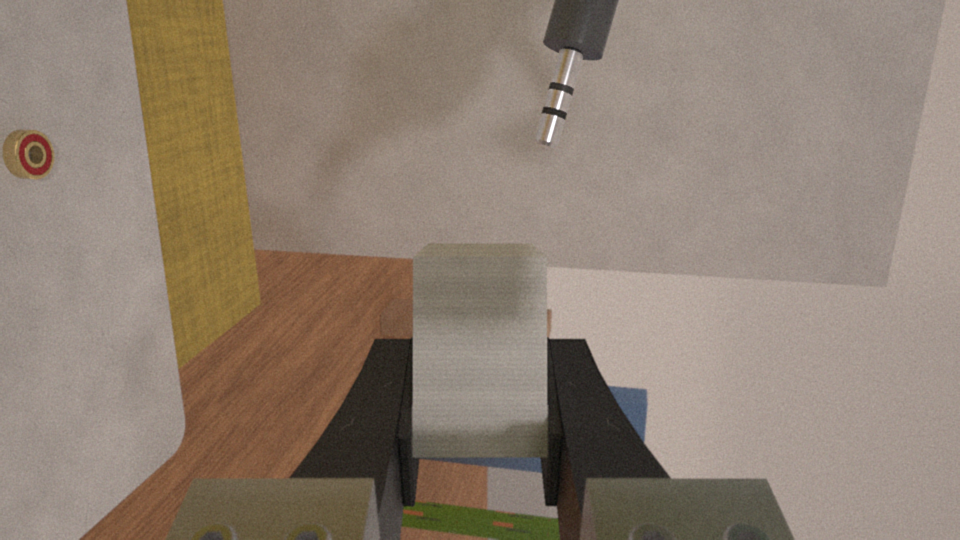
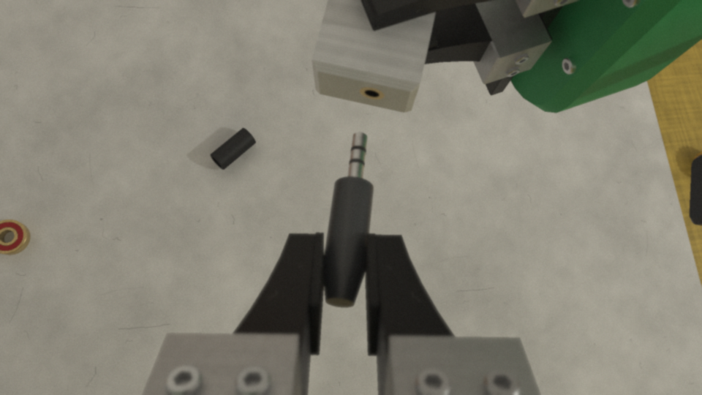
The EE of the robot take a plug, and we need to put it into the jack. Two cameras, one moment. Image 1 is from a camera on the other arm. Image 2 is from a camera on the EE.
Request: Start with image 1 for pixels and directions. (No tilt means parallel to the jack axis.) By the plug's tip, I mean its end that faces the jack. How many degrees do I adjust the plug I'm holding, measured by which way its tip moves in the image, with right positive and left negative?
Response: 16°

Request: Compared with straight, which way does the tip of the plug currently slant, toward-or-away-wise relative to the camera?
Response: Away from the camera

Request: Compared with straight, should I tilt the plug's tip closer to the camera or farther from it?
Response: Closer to the camera.

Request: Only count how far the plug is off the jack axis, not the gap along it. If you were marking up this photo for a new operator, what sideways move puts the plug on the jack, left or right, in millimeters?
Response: Left, 8.3 mm

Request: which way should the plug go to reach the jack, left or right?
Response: left
